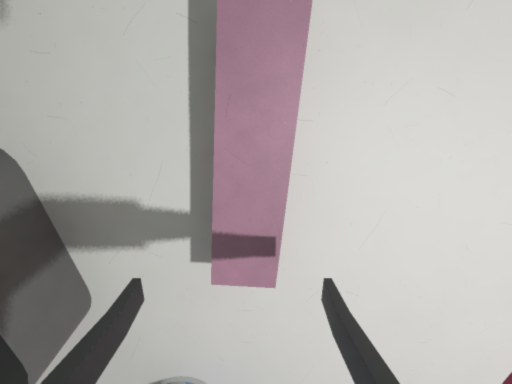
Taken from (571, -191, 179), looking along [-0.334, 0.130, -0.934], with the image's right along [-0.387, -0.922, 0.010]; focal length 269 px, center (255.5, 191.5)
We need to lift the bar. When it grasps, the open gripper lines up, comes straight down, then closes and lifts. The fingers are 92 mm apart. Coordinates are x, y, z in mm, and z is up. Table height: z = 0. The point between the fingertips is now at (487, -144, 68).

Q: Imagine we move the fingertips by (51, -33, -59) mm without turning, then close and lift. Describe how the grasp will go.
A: It's held firmly, and lifts cleanly.

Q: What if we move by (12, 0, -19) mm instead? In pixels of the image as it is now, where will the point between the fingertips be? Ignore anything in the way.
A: (226, 250)

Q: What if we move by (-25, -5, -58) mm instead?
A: (258, 257)

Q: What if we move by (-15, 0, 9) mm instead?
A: (244, 323)

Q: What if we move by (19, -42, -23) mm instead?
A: (291, 210)

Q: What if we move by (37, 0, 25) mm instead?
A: (188, 262)

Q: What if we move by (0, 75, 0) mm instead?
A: (108, 332)

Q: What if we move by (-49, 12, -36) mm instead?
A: (249, 310)

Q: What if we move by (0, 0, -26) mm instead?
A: (236, 258)
